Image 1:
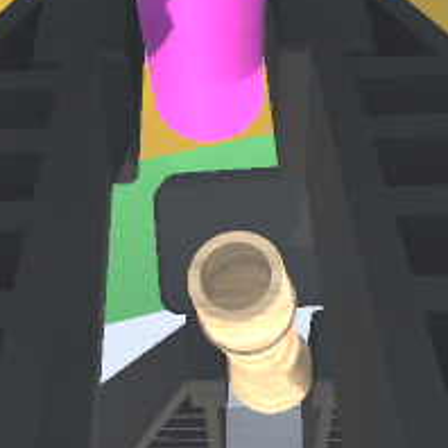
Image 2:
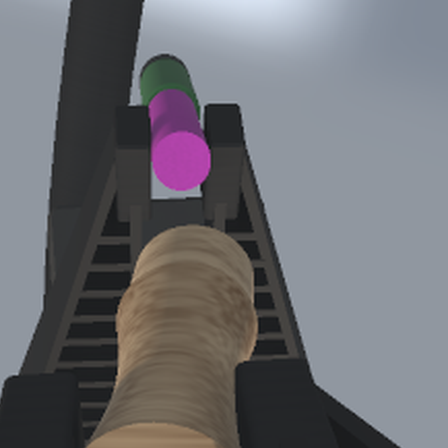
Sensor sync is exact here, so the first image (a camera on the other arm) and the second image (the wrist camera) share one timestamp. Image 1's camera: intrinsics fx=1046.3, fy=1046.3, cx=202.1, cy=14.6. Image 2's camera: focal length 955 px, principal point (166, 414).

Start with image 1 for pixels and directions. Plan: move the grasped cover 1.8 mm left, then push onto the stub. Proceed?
No. Tilt the grasped cover's tail end 8° left and 7° farther from the camera, pivoting on its leading end. Then make that move, and slide it straight on.
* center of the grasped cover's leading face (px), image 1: (235, 275)
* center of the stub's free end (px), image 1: (208, 90)
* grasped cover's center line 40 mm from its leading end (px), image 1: (268, 361)
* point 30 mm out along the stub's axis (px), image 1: (217, 196)
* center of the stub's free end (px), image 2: (181, 161)
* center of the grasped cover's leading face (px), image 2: (194, 280)
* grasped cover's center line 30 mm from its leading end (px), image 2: (172, 414)
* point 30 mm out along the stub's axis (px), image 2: (191, 205)
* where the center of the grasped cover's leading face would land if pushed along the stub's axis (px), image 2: (172, 159)
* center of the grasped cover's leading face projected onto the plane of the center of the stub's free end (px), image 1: (225, 85)
